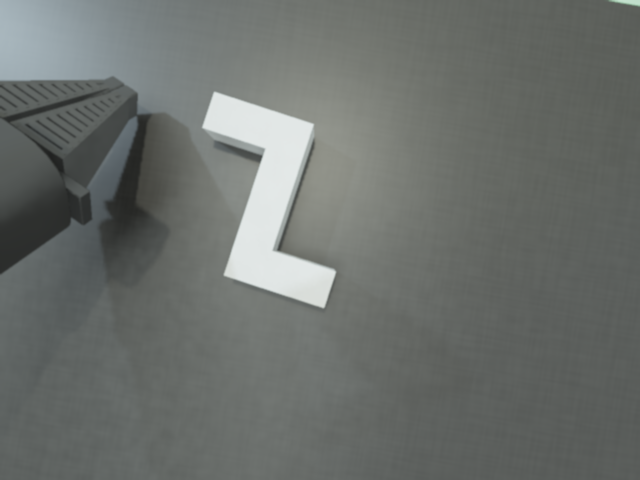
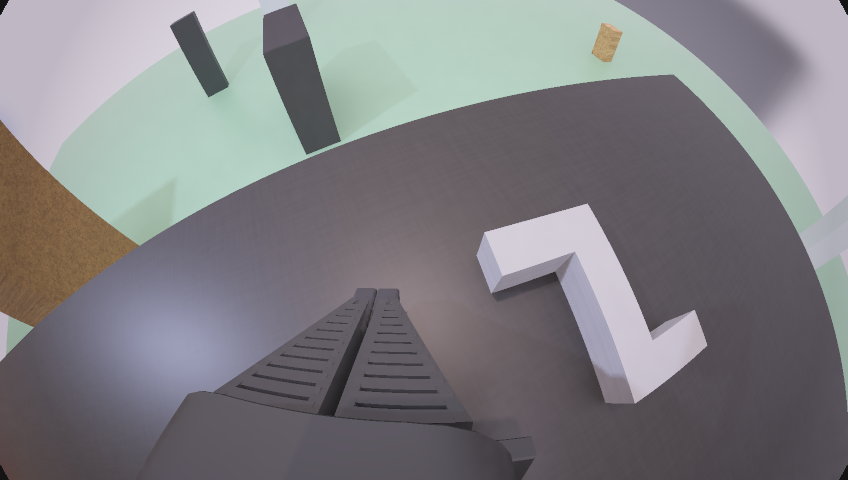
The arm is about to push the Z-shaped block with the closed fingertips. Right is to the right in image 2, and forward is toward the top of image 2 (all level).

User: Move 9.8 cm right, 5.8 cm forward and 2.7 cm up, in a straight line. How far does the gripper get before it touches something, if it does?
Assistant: About 4.6 cm
